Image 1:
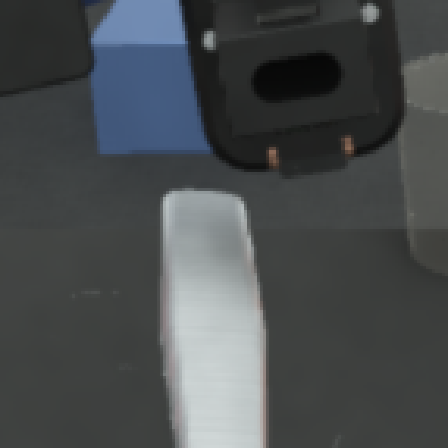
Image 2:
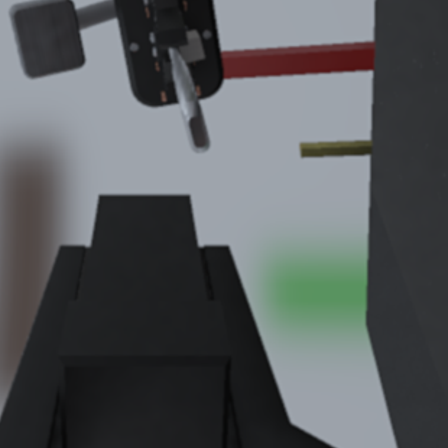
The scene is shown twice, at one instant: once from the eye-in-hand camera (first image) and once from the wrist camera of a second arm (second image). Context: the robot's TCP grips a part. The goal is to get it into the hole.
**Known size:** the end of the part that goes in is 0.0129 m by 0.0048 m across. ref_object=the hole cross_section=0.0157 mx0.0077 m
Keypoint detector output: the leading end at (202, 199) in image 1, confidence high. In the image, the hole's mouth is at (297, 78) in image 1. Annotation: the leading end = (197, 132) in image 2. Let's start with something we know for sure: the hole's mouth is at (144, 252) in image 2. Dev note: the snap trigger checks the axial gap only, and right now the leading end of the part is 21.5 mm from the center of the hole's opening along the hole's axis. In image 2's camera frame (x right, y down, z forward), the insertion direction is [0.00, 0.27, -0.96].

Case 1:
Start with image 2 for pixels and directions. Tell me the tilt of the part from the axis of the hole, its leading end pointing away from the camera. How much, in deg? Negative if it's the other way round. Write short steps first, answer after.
Leading end at (197, 132)
50 mm back along its center line: (184, 85)
If it were straight, that would be at (183, 77)
The difference has a component of 8.6 px further from the camera
At about 3.16 px/mm, that's 8.6 / 3.16 = 2.7 mm
Its back end leans asin(2.7 / 50) = 3° that way, so its leading end points nearer to the camera
So: -3
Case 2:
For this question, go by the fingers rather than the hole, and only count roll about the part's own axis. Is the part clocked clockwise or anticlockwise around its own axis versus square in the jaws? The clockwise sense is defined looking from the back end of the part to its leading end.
Clockwise
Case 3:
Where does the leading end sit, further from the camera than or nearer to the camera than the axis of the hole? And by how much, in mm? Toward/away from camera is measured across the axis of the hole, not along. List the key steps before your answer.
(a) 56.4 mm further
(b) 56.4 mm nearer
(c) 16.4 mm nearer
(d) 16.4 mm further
Image 2: leading end at (197, 132), hole at (144, 252)
Image 1: leading end at (202, 199), hole at (297, 78)
Let g be the gap along the axis, d the offset away from image 2's camera, and s the offset to the right in image 2
s ≈ 13.8 mm
In image 2 it looks 26.2 mm out along the axis: 0.51 g - 0.86 d + 0.09 s = 26.2
In image 1 it looks -17.8 mm across the axis (right is positive): 0.99 d - 0.11 s = -17.8
Solving: g = 21.2 mm, d = -16.4 mm
So: c
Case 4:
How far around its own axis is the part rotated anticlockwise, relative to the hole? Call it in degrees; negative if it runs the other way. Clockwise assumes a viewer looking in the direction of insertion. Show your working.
Across its leading end, its midline runs from (191, 134) to (203, 130)
Matched to the hole, that would run from (190, 132) to (203, 132)
So it's rolled about 15° clockwise
So: -15
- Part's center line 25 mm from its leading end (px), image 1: (207, 254)
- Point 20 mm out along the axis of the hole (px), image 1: (301, 106)
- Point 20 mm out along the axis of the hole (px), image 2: (144, 207)
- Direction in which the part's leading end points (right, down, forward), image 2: [0.00, 0.21, -0.98]
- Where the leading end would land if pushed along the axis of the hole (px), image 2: (206, 170)
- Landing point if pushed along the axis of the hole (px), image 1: (206, 161)
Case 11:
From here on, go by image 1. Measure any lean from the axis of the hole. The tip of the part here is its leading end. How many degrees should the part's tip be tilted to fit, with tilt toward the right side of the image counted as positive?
3°
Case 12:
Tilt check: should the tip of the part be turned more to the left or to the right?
right
